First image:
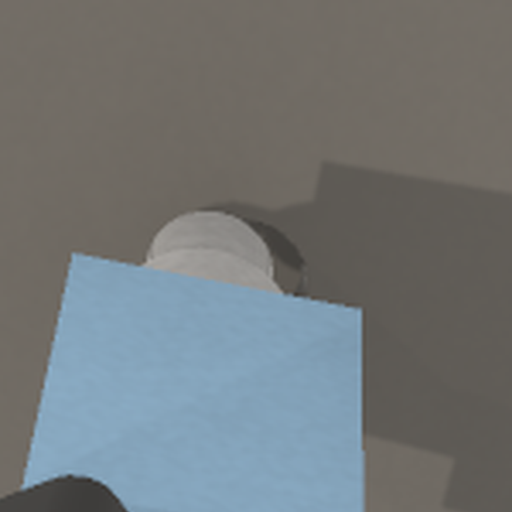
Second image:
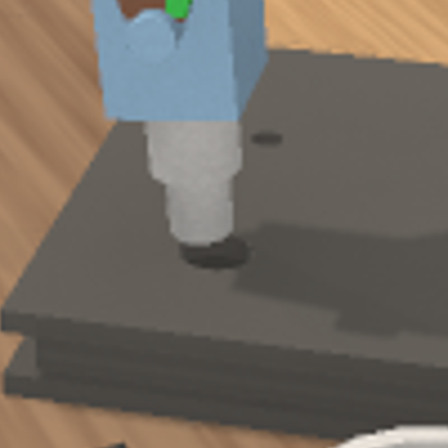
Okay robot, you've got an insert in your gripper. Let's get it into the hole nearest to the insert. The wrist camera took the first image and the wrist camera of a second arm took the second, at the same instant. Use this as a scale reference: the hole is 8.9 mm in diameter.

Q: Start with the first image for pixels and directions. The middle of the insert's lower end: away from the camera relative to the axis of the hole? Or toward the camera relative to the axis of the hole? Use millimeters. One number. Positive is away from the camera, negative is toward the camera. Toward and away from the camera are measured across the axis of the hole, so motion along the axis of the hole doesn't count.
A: -2.4

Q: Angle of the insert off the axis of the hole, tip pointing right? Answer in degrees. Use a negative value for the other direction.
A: 6

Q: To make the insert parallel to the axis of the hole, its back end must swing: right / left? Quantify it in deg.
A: right, 6°

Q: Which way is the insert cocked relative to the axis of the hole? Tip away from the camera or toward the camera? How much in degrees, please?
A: away, 1°

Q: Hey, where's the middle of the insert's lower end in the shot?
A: [210, 266]

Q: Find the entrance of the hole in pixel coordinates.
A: [237, 284]

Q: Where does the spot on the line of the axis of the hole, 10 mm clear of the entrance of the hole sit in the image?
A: [247, 361]

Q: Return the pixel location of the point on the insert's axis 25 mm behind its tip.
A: [187, 478]

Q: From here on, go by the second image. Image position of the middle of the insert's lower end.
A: [202, 229]

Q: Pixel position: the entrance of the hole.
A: [216, 251]

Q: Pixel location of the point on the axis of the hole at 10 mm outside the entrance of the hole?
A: [217, 178]

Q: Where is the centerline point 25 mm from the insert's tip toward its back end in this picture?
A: [184, 41]

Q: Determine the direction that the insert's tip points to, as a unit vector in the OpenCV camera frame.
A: [0.08, 0.86, 0.50]

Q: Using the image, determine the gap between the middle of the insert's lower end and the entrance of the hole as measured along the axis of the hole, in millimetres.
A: 1.8 mm

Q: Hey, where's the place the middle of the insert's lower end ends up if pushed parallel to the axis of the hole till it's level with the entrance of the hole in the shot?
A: [202, 242]

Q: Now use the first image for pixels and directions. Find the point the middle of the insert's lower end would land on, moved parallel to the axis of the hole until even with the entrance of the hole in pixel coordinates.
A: [208, 253]

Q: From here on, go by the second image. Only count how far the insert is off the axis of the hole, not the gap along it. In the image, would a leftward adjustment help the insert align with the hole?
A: No

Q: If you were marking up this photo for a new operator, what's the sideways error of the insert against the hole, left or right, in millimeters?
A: Left, 1.7 mm

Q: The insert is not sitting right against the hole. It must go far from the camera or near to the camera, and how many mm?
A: Near to the camera, by 2.3 mm.

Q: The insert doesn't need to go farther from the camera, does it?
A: No, it doesn't.
